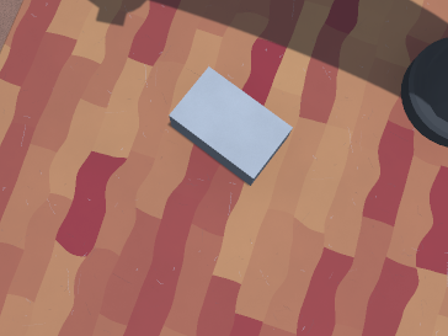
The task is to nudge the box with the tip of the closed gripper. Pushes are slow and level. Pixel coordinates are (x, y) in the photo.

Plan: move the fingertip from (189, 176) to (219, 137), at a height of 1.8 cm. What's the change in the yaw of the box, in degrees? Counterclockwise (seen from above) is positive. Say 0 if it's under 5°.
0
